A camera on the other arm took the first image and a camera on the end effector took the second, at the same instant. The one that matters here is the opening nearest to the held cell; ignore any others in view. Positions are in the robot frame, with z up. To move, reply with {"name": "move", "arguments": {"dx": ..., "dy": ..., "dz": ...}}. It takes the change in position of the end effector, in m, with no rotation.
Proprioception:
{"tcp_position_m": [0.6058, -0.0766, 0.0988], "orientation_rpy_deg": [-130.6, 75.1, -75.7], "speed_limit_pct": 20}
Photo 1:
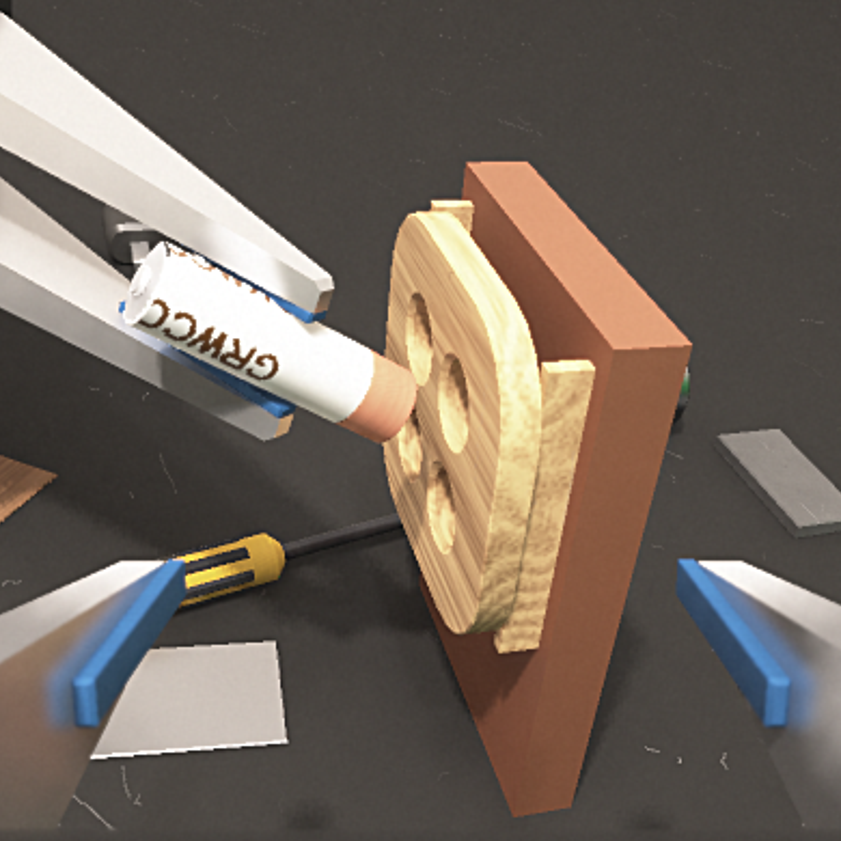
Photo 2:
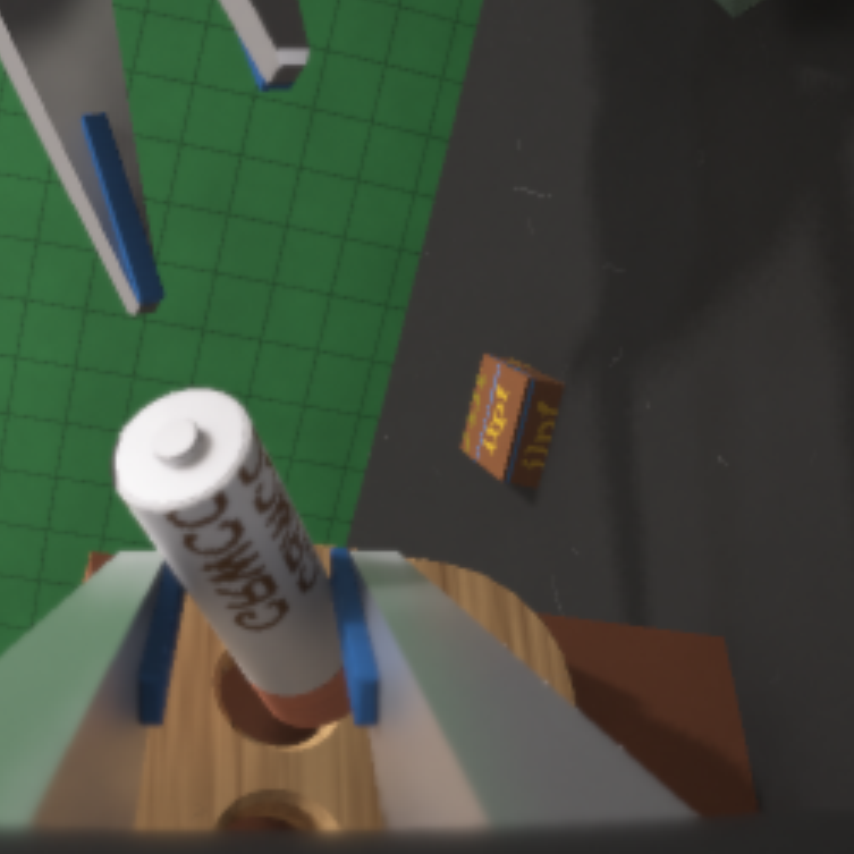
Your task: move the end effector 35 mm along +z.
{"name": "move", "arguments": {"dx": 0.0000, "dy": 0.0000, "dz": 0.0350}}
